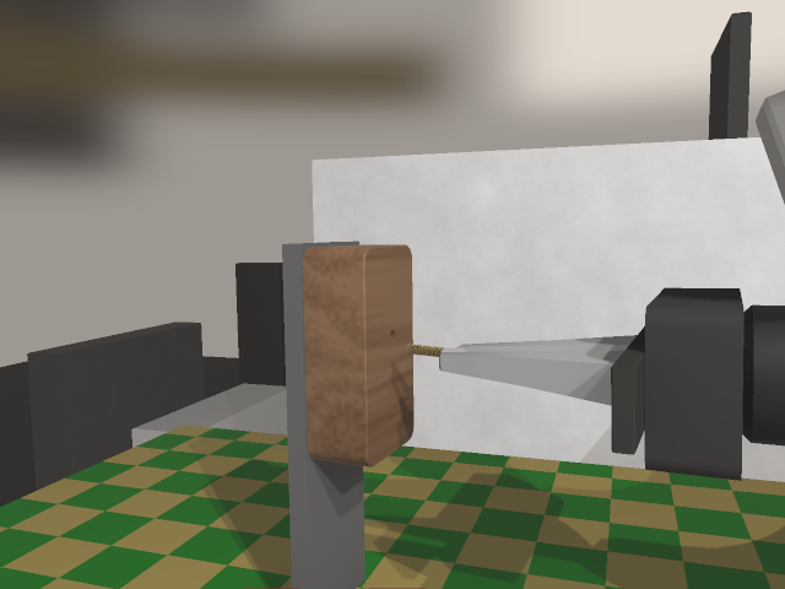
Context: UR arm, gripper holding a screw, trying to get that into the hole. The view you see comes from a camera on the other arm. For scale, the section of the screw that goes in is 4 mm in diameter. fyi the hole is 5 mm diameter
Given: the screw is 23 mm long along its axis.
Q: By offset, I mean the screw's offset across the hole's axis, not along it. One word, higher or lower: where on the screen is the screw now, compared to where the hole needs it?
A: lower

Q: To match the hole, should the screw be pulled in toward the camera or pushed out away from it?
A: Pushed out

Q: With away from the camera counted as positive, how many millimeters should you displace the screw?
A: 9.9 mm
